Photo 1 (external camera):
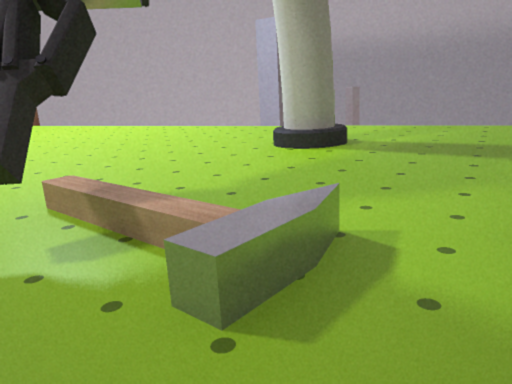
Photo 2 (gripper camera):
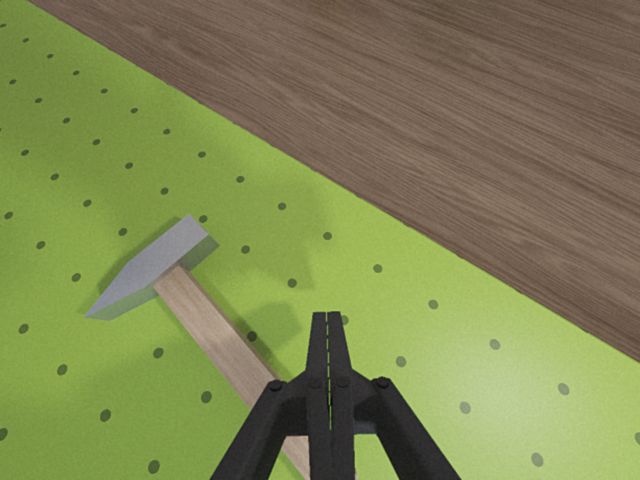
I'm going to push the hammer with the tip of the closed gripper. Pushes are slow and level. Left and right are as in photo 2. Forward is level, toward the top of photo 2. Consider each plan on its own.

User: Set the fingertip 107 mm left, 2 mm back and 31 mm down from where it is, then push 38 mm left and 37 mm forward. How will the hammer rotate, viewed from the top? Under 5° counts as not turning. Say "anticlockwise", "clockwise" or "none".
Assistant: clockwise

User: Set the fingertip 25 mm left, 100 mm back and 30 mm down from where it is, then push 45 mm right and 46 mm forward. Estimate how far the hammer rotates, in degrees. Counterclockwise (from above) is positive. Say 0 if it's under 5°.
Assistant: 17

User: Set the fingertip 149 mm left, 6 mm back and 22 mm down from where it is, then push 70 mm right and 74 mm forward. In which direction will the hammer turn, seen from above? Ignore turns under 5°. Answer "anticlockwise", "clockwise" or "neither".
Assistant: anticlockwise

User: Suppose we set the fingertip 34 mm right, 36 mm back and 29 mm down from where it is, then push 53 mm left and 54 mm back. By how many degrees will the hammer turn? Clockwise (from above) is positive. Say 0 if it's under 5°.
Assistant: 18

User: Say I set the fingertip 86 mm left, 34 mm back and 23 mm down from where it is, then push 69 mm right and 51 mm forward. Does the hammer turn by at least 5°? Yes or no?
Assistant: Yes

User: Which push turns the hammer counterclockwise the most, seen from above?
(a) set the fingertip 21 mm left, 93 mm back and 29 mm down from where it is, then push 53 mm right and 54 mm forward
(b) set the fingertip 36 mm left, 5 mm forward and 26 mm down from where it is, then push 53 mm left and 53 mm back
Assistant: (a)

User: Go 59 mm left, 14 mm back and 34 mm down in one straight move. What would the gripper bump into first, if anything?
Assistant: The hammer
